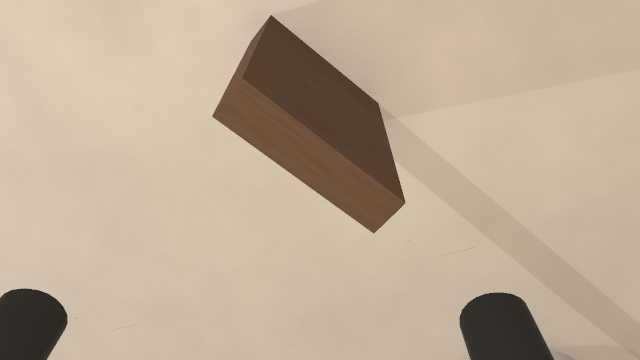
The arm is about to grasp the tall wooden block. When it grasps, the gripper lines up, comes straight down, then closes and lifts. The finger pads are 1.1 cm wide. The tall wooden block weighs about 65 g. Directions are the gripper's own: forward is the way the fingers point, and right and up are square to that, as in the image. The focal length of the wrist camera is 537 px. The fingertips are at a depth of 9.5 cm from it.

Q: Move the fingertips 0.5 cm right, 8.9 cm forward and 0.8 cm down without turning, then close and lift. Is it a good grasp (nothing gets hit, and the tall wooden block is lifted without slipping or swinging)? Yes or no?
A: No
